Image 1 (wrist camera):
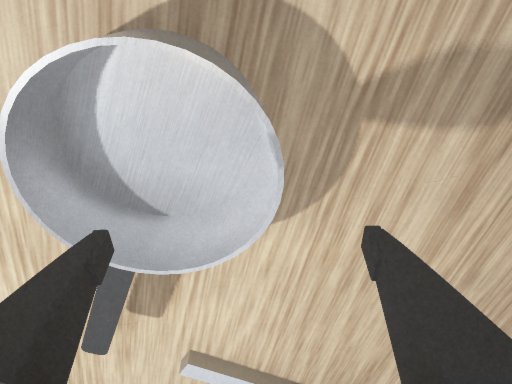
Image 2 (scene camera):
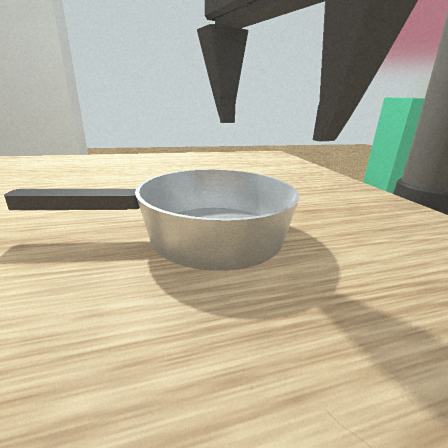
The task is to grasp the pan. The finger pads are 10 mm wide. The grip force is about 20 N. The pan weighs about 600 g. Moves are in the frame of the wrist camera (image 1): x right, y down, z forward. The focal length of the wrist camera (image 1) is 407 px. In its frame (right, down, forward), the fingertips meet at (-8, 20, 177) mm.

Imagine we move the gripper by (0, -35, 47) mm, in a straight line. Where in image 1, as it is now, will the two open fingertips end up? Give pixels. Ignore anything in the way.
(142, 166) and (339, 163)

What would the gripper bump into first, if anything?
Nothing

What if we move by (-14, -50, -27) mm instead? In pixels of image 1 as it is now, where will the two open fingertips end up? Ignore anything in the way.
(47, 113) and (343, 108)

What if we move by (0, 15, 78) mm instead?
(156, 248) and (329, 245)
